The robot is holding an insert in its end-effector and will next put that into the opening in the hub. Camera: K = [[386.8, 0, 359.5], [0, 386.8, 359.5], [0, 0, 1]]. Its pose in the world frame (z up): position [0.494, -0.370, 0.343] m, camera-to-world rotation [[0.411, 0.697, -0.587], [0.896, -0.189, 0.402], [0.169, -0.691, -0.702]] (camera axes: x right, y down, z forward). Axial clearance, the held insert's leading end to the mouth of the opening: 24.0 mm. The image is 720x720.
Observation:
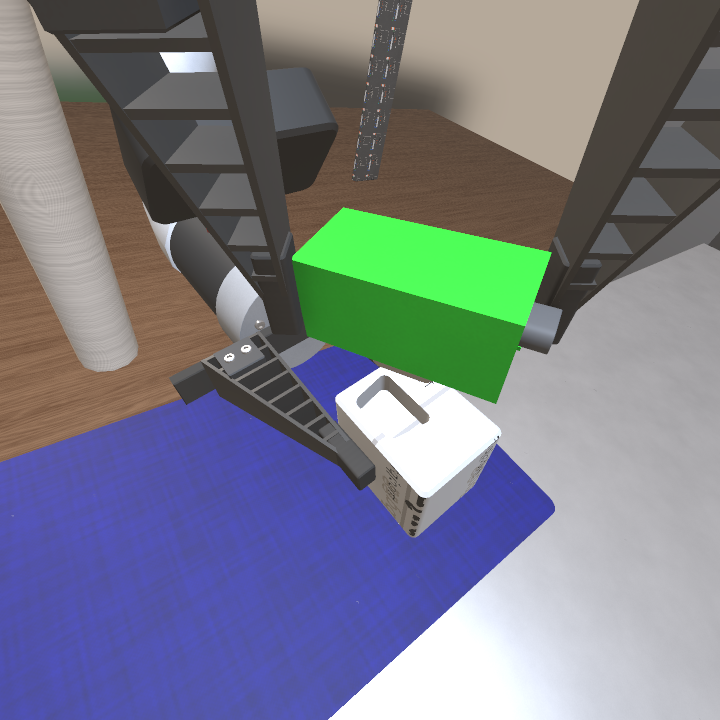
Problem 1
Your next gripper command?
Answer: Swing the insert's tail end 2 deg to the right, pivoting on its leading end. Twist it 24 deg clockwise, as seen from its tail end. Move the insert 5.2 mm to the left and 4.0 mm nearer to the camera. Then guide it straight in.
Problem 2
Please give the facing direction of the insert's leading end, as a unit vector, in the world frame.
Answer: [0.03, 0.23, -0.97]
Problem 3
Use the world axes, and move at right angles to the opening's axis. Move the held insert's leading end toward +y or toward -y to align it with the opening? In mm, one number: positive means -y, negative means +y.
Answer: 6.4
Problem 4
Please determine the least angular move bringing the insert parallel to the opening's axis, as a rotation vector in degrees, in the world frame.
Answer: [-2, 2, 0]
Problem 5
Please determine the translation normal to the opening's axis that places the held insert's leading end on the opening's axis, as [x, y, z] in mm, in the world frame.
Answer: [0.6, -6.4, -1.3]
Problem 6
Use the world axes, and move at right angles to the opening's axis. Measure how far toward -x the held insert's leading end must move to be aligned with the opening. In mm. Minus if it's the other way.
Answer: -0.6
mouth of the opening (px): [390, 407]
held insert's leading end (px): [410, 356]
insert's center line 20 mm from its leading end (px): [414, 307]
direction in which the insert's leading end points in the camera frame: [0.06, 0.65, 0.76]
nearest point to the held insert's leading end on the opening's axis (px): [393, 364]
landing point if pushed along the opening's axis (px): [405, 399]
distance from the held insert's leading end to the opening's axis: 6.5 mm
